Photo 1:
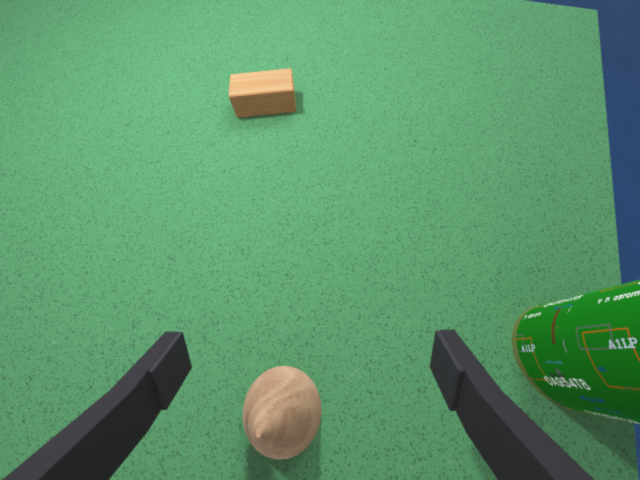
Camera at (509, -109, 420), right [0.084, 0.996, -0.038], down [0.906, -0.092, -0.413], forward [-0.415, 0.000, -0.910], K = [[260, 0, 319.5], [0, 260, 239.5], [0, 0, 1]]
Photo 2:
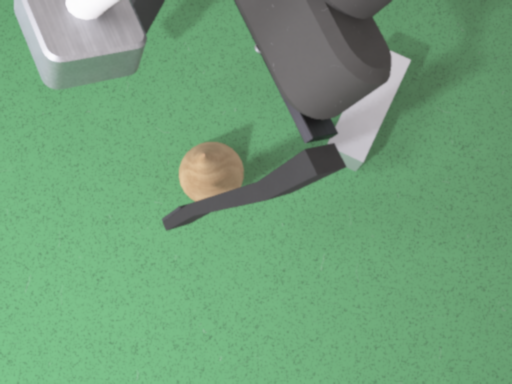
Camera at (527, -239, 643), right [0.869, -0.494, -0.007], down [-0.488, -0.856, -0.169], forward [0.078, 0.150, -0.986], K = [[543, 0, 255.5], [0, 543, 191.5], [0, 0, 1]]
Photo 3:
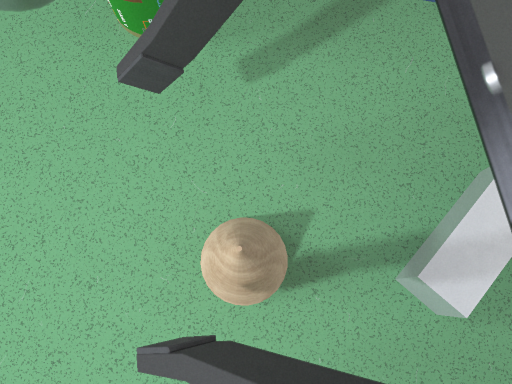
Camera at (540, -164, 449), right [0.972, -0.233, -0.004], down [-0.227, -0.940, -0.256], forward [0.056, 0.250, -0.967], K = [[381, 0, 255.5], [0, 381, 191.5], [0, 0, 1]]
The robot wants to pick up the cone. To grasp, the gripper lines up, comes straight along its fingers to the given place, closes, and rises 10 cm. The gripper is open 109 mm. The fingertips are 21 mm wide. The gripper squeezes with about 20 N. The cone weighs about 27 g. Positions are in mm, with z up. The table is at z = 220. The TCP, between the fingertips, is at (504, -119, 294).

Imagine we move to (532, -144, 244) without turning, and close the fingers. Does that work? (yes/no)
yes

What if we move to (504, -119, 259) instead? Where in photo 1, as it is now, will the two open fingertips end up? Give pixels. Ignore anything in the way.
(218, 351) and (409, 350)

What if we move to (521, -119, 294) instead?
(183, 392) and (442, 392)

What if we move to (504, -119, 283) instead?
(199, 350) and (423, 349)

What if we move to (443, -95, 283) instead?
(250, 234) and (437, 230)
